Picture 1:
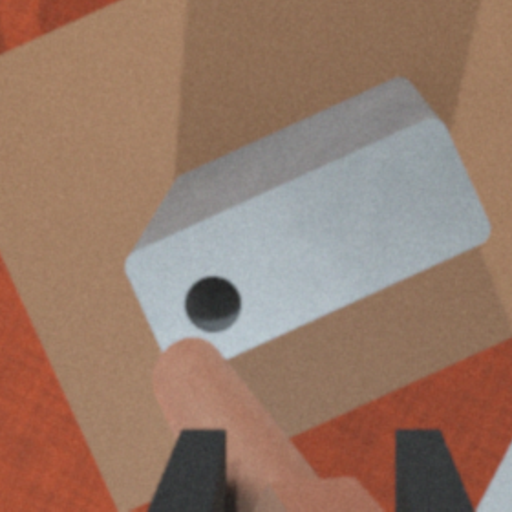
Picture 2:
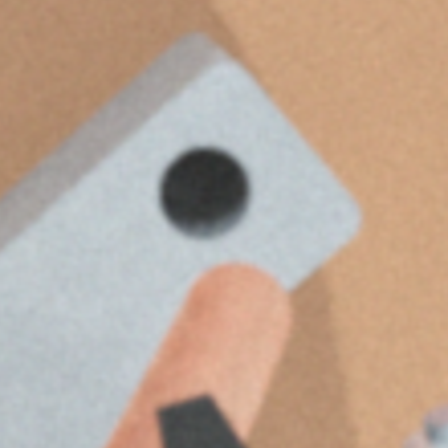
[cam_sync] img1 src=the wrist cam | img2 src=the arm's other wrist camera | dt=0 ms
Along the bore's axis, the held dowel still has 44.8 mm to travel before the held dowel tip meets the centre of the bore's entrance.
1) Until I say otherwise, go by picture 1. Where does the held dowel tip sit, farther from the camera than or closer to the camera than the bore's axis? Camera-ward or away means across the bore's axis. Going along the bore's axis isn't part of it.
closer
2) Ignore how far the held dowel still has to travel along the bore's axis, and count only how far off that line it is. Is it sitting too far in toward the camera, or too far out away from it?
Too far in toward the camera
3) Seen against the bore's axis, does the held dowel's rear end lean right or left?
right
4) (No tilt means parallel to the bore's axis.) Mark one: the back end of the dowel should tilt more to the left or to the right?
left
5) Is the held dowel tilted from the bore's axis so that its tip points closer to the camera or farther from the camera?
farther
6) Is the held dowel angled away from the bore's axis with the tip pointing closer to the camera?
no
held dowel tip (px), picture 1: (189, 375)
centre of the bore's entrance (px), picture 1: (213, 304)
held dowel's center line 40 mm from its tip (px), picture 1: (255, 482)
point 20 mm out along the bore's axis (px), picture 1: (201, 346)
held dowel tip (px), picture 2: (238, 312)
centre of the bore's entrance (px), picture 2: (204, 193)
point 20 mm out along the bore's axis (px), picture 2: (216, 216)
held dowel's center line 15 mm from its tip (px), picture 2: (209, 373)
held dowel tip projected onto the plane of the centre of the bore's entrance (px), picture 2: (209, 244)
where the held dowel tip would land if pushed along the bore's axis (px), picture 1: (218, 273)
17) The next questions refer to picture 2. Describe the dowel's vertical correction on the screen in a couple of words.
Move it up
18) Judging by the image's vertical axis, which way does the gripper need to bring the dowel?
Up
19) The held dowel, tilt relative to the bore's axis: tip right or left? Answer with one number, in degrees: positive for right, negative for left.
15
